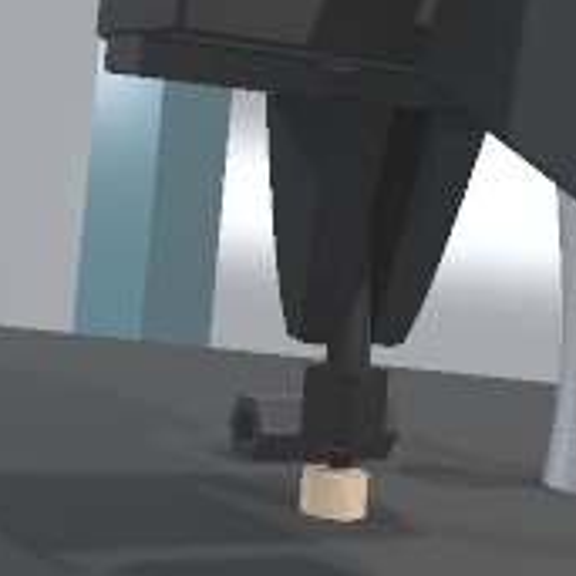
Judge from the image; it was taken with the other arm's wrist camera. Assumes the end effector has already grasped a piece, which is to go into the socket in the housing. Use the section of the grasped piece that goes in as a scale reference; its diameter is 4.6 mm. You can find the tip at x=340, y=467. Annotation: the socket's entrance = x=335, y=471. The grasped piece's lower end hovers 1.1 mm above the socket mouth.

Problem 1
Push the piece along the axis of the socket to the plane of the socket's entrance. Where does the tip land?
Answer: x=339, y=473

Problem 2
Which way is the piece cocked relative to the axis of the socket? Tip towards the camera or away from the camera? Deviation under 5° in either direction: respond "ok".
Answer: ok

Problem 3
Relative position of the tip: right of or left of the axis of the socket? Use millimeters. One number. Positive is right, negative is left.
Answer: 0.8

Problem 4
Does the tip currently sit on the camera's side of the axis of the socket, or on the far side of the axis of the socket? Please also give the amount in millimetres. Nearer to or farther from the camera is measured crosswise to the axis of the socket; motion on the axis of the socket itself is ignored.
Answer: Hard to tell from this view: probably between 9.0 mm to the camera's side and 5.0 mm to the far side. A closer look or another angle would help.

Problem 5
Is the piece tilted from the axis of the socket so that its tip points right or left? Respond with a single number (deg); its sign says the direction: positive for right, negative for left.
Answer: 1
